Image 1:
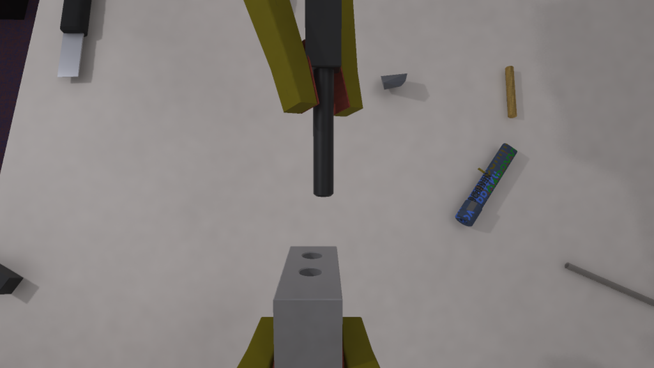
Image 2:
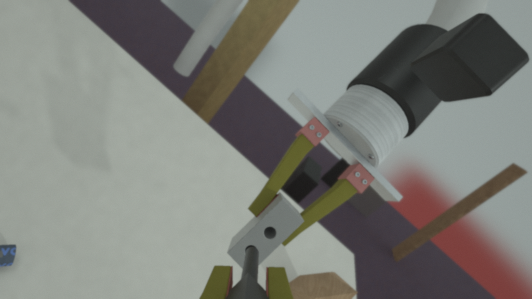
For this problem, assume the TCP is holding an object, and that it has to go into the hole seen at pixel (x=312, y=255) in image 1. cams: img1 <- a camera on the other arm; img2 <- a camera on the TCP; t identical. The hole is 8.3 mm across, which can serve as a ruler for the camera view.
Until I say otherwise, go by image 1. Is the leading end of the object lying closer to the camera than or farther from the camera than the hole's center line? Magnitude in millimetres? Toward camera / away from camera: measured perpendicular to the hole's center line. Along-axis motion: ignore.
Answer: closer, 7 mm

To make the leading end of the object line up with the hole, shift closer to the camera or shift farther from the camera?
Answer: farther

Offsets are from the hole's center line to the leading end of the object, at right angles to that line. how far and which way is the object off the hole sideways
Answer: 4 mm right

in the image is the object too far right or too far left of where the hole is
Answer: too far right

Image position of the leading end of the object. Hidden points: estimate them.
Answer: (323, 195)

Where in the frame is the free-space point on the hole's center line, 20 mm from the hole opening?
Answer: (312, 208)

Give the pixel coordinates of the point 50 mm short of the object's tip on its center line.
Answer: (323, 61)

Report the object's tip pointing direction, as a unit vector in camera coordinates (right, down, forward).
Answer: [0.00, 0.99, 0.12]

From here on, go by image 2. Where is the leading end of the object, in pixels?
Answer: (252, 253)

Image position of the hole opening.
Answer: (250, 251)

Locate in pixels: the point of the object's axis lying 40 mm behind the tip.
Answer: (248, 285)

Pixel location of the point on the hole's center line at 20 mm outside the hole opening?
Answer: (249, 263)

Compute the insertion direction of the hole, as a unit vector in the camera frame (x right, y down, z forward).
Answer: [-0.01, 0.01, 1.00]

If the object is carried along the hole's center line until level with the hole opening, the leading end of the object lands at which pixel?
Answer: (253, 239)

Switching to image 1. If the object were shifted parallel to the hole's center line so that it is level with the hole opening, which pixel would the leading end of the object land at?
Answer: (323, 261)
